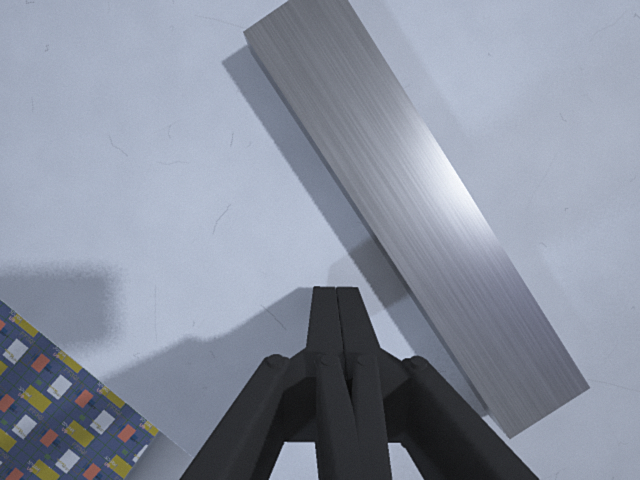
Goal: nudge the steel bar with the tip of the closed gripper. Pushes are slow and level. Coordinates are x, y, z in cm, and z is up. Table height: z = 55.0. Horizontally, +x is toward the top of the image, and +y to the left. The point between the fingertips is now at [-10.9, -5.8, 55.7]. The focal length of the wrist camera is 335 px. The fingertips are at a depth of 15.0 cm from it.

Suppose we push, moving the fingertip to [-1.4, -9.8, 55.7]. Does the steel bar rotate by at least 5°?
Yes.
